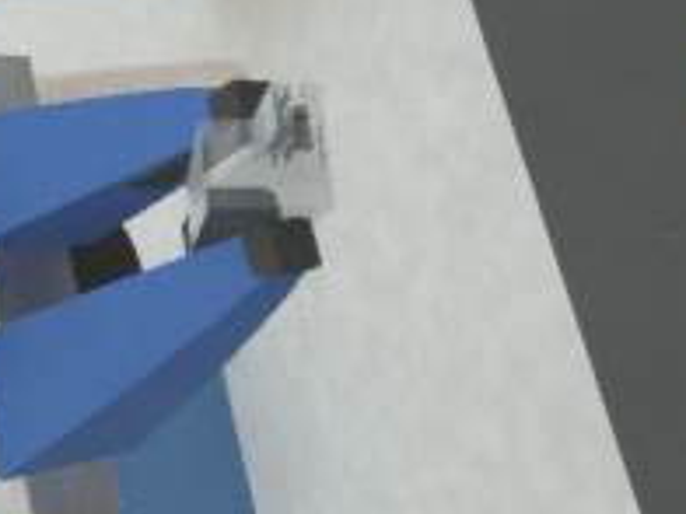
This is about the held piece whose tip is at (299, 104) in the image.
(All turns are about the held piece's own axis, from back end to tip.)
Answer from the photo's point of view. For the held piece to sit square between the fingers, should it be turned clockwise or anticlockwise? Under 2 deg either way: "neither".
anticlockwise
